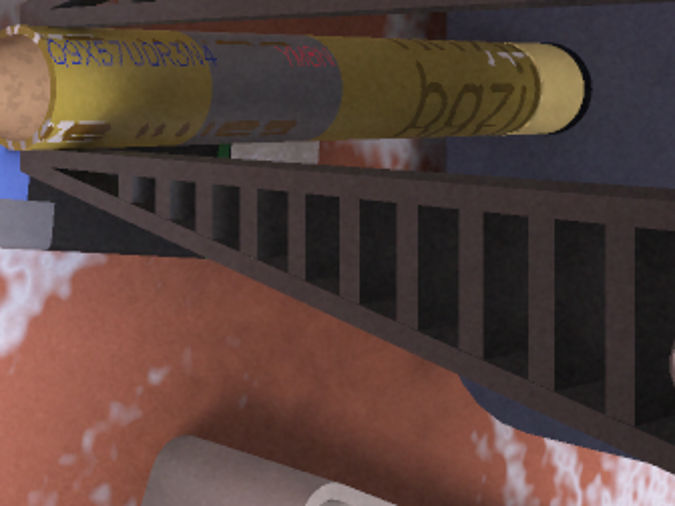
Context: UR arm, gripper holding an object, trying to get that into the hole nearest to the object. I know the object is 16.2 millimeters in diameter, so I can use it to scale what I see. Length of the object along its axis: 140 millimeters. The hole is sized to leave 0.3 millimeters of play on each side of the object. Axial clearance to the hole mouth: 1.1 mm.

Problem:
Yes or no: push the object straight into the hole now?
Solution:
Yes. It's lined up and straight, so slide it straight in.

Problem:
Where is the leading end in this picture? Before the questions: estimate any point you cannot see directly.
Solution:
[541, 88]

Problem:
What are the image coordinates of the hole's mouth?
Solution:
[545, 88]

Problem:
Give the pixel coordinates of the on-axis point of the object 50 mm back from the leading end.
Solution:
[363, 88]

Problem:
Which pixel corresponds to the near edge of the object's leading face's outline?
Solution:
[581, 88]

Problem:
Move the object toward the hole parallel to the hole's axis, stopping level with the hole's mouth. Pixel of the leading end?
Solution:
[545, 88]
